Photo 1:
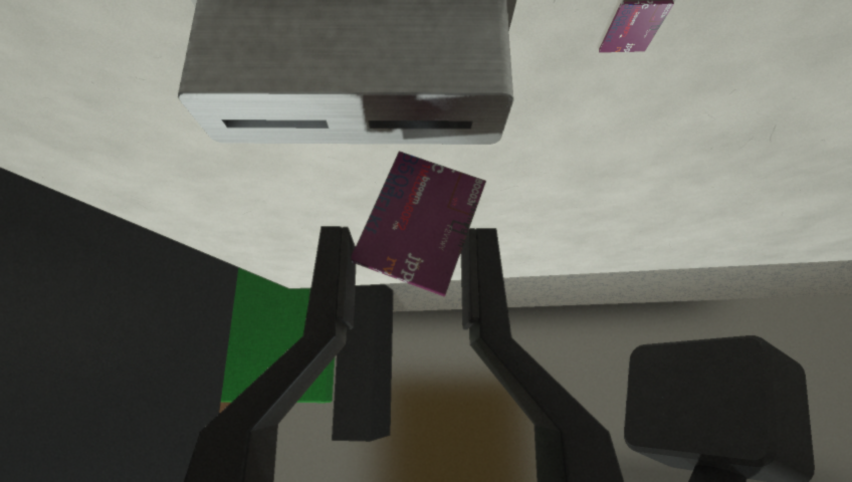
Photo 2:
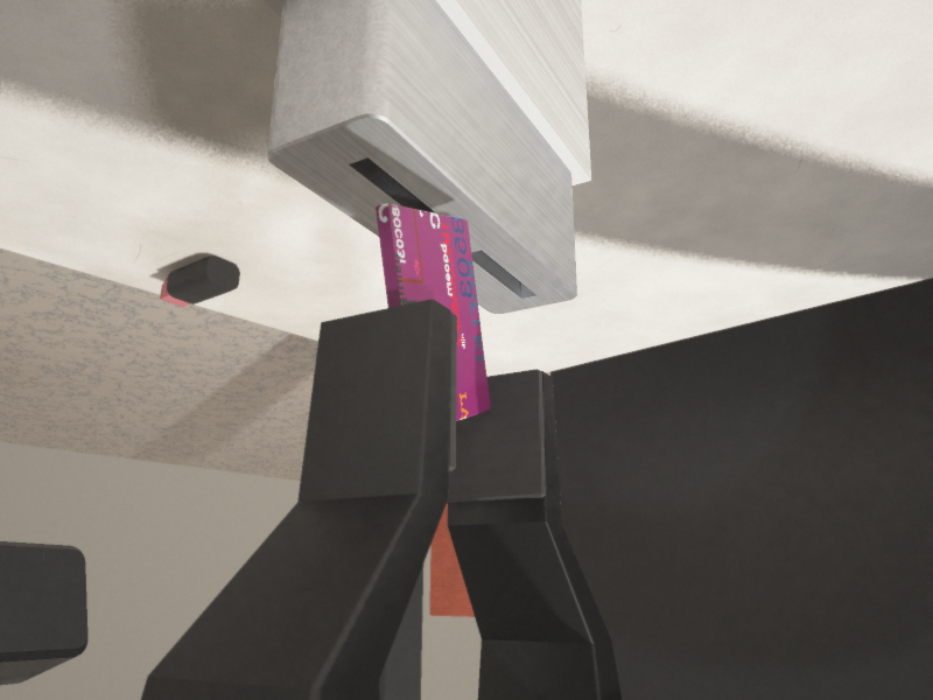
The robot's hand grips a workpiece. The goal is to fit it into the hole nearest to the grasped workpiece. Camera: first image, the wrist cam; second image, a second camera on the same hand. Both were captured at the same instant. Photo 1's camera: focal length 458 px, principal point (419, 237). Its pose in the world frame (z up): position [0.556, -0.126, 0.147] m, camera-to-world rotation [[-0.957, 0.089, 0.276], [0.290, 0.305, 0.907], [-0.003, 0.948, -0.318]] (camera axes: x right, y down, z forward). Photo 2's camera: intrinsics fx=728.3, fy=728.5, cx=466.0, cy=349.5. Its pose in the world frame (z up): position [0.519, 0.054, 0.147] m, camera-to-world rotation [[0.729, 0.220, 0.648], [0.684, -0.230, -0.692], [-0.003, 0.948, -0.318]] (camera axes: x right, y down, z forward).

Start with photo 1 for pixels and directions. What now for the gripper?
Swing the workpiece's back end 20° right and 4° to the far side, pivoting on its leading end. Shift the workpiece 5.5 mm left and 8.0 mm to the near side. Then slide it straight in.
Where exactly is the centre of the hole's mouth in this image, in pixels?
(420, 124)
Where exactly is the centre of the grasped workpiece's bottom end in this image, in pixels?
(442, 167)
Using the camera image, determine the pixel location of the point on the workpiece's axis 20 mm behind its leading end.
(415, 234)
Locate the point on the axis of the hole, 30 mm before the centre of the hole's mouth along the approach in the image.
(420, 239)
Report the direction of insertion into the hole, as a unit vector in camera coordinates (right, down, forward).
[0.00, -0.95, 0.32]
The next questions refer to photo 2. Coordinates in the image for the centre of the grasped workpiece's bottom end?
(425, 213)
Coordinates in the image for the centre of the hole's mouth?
(405, 198)
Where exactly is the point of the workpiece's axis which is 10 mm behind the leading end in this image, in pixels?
(433, 278)
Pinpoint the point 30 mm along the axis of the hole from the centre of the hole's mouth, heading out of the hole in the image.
(399, 370)
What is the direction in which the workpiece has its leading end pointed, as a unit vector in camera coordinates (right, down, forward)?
[-0.12, -0.99, -0.01]
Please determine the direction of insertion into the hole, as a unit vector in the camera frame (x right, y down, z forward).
[0.00, -0.95, 0.32]
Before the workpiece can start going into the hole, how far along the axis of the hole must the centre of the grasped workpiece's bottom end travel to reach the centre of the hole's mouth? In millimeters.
7.6 mm
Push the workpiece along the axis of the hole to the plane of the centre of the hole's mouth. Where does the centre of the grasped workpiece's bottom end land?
(426, 169)
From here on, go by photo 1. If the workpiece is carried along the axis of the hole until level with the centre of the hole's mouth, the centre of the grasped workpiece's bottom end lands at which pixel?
(441, 141)
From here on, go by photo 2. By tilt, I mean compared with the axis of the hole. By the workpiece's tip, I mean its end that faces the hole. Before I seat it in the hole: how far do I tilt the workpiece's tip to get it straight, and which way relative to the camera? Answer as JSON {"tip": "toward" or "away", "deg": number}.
{"tip": "away", "deg": 18}
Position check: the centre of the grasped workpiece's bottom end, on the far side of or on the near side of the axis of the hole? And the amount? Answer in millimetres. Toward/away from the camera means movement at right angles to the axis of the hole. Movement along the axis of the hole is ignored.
near side, 9.1 mm
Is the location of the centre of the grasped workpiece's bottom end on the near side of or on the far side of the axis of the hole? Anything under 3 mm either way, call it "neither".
near side
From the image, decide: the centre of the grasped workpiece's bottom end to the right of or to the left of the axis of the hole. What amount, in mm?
right, 3.2 mm
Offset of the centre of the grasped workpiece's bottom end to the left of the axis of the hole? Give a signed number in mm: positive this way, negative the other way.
-3.2
